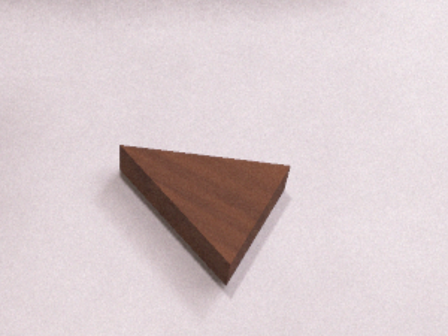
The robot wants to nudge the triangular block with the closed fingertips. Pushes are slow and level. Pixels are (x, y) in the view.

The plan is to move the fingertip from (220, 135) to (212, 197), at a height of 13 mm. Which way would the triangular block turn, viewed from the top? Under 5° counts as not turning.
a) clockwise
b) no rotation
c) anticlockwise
b
